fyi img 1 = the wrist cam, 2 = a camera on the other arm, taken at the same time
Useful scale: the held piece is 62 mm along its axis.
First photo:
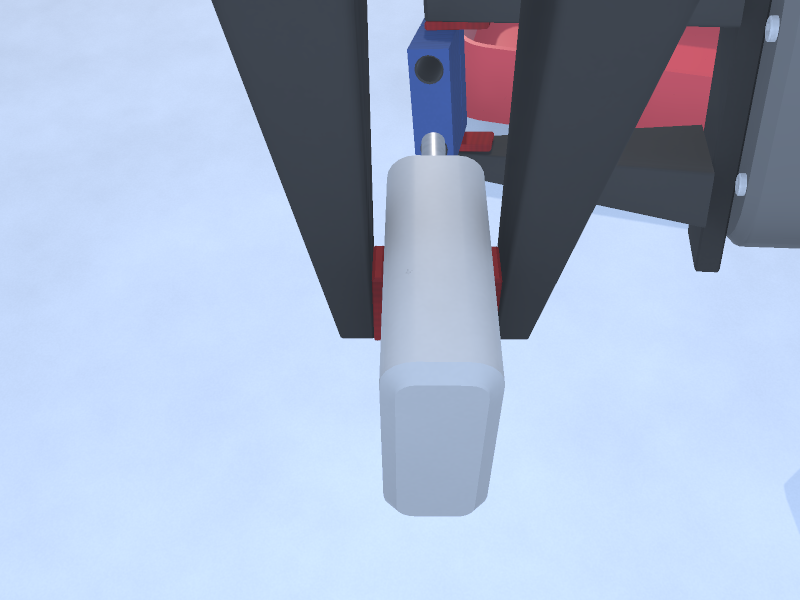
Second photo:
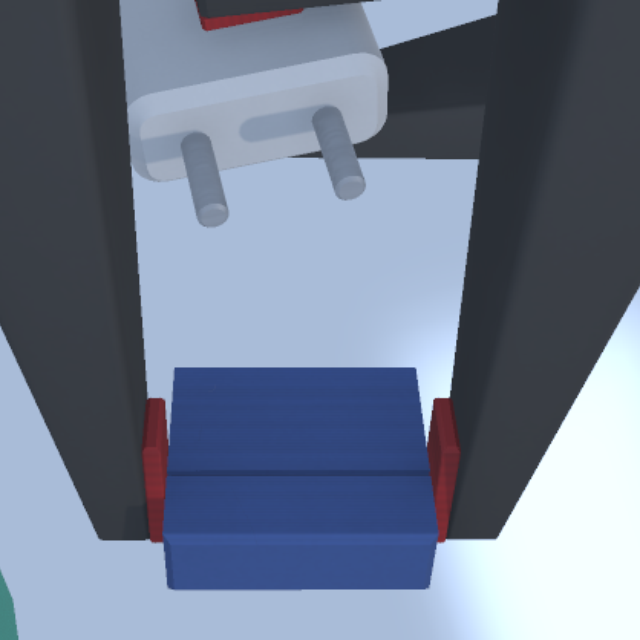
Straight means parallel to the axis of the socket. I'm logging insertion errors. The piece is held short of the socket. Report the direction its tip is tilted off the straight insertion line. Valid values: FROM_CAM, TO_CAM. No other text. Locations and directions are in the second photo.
FROM_CAM
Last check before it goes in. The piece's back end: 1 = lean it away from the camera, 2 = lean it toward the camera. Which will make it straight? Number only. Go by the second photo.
1
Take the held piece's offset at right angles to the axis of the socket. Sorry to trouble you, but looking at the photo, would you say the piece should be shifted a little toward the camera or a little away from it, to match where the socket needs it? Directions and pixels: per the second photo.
away
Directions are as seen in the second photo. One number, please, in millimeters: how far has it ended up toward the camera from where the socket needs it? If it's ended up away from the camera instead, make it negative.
+5.1 mm
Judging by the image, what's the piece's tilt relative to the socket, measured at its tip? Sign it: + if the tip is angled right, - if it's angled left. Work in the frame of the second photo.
10°
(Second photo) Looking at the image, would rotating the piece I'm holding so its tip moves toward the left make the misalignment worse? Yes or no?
No
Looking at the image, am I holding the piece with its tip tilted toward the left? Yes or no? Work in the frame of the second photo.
No
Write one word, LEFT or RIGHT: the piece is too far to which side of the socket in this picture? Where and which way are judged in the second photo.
LEFT
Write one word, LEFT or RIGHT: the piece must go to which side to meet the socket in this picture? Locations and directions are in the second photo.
RIGHT
